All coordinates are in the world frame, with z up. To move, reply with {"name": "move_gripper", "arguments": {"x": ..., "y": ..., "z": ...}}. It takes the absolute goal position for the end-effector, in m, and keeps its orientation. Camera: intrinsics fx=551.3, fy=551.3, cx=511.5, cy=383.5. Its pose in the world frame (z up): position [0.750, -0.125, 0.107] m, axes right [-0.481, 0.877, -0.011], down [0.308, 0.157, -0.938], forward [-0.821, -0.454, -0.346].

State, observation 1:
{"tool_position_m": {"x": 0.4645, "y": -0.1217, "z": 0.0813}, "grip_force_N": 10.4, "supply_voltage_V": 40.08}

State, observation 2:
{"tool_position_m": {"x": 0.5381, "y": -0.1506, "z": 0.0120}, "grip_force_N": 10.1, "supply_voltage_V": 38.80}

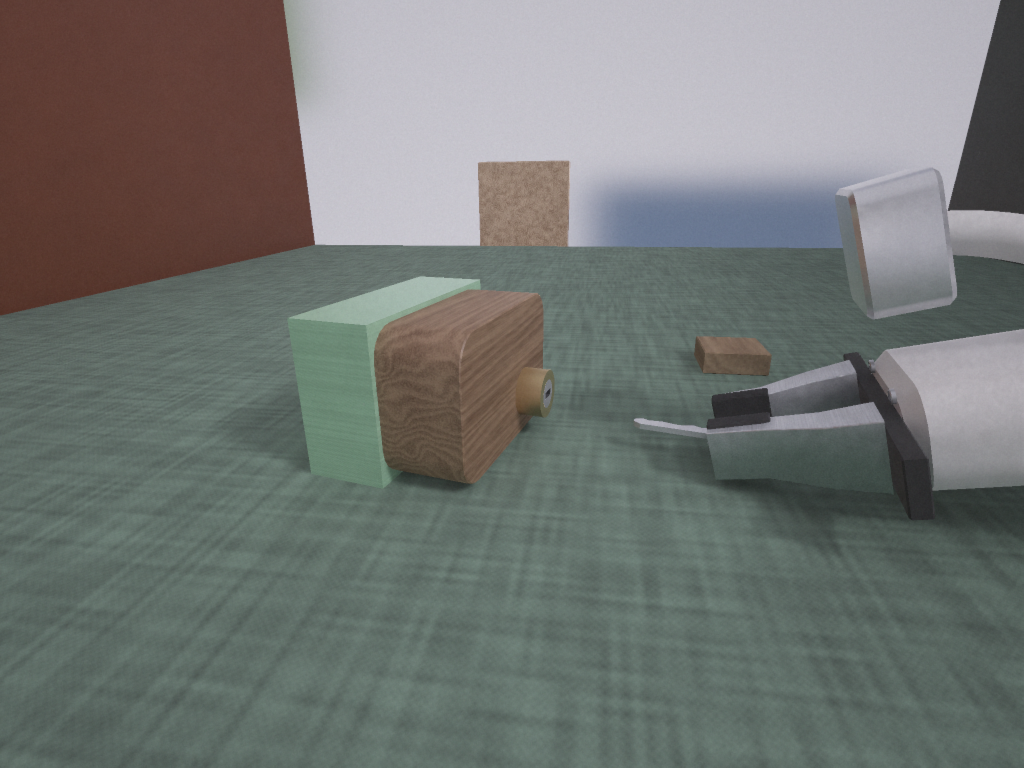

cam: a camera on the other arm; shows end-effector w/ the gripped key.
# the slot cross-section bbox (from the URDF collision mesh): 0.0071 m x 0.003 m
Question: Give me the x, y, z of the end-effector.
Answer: {"x": 0.5381, "y": -0.1506, "z": 0.0120}

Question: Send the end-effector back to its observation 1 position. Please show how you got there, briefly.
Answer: Now at {"x": 0.5381, "y": -0.1506, "z": 0.0120}
Move by {"x": -0.0736, "y": 0.0289, "z": 0.0693}
x: 0.5381 - 0.0736 = 0.4645
y: -0.1506 + 0.0289 = -0.1217
z: 0.0120 + 0.0693 = 0.0813
Answer: {"name": "move_gripper", "arguments": {"x": 0.4645, "y": -0.1217, "z": 0.0813}}

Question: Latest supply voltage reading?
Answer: 38.80 V
